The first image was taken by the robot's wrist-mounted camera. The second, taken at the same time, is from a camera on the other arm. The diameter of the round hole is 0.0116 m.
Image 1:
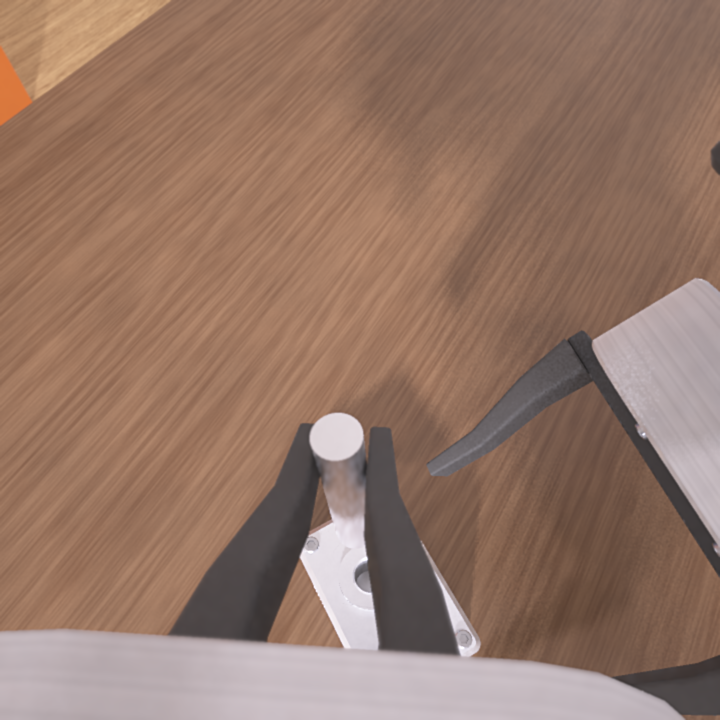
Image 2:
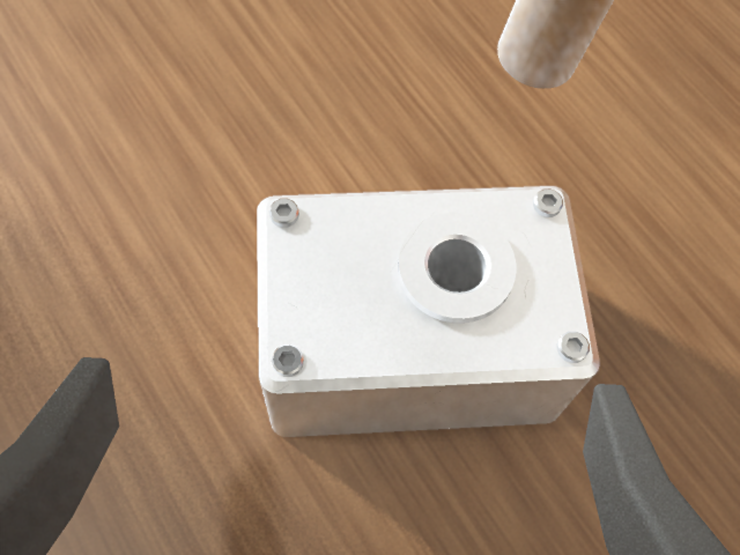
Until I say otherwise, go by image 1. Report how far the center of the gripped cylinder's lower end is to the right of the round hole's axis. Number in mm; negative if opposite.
-4
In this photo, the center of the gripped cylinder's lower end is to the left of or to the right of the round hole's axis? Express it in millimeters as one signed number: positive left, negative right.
4
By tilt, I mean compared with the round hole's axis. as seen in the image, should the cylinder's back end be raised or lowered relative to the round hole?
it should be lowered.
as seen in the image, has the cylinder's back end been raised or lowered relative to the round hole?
it's been raised.
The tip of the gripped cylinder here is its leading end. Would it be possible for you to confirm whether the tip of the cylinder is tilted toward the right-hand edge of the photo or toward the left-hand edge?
It is tilted toward the right-hand edge.
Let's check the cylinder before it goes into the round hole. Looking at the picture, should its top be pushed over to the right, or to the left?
Right
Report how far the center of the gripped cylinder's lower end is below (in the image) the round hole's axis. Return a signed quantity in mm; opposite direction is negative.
-2
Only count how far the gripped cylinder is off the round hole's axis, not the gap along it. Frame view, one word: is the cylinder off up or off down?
up
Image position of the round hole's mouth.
(370, 575)
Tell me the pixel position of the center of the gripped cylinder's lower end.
(355, 529)
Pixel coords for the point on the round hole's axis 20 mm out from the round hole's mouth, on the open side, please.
(370, 564)
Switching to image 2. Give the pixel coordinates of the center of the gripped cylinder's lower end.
(536, 55)
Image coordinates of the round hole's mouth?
(457, 263)
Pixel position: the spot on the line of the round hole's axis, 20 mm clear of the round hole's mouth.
(472, 213)
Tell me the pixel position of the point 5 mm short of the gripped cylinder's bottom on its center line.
(548, 30)
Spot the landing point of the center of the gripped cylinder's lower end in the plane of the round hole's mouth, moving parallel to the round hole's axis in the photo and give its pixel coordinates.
(473, 250)
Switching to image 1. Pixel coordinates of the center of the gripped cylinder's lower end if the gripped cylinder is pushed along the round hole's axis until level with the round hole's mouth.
(359, 570)
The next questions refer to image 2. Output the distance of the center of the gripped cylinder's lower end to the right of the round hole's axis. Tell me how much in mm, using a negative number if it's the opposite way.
2
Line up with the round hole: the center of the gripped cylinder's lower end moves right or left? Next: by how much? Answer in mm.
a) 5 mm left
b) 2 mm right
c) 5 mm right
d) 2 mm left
d
